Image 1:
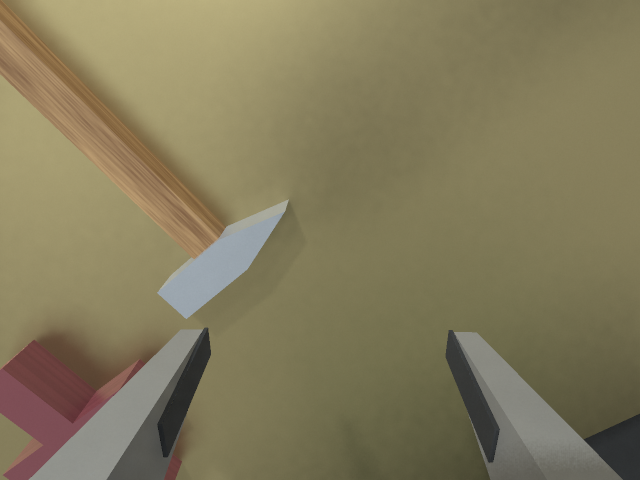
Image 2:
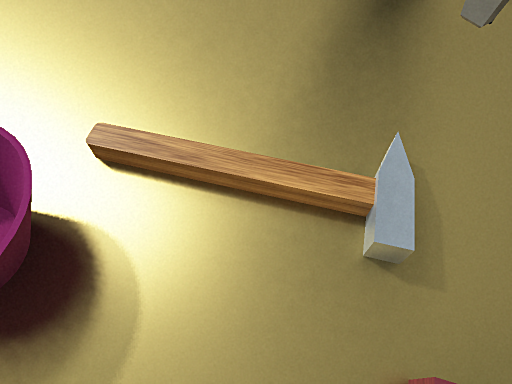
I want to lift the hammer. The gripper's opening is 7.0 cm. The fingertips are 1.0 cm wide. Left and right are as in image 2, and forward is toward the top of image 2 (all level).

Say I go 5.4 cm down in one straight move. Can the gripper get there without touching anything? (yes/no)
yes
